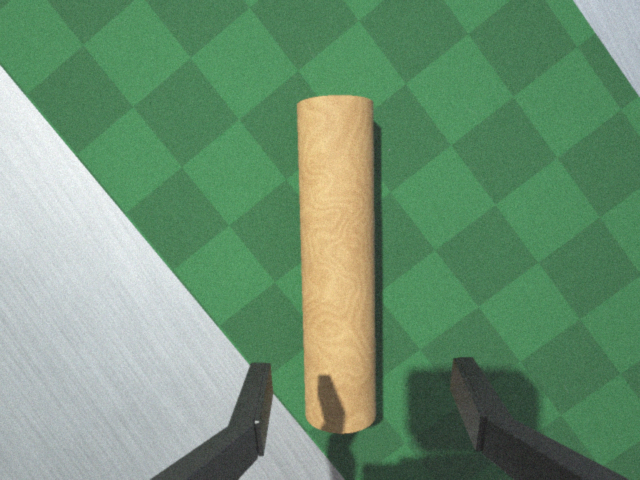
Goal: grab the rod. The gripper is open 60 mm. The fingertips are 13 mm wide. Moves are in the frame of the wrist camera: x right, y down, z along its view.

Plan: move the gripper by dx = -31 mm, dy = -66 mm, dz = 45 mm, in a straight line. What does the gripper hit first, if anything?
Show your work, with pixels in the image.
Path of the gripper's tip: (361, 375) to (280, 194)
Height above the table: 102 mm to 51 mm
Nothing is in the way.
Answer: Nothing

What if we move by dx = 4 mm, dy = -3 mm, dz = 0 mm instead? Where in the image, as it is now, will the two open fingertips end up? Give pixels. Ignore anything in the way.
(282, 368) and (461, 363)

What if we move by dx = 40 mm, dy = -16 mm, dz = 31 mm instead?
(378, 313) and (525, 309)
